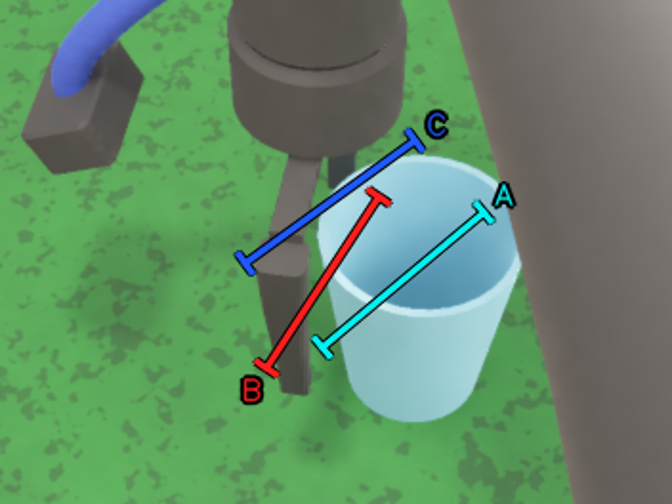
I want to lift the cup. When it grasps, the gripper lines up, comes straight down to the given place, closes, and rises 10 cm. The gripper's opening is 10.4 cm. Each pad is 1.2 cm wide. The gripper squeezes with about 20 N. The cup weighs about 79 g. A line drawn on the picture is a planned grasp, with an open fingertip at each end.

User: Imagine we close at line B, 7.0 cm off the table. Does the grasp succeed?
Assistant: No.
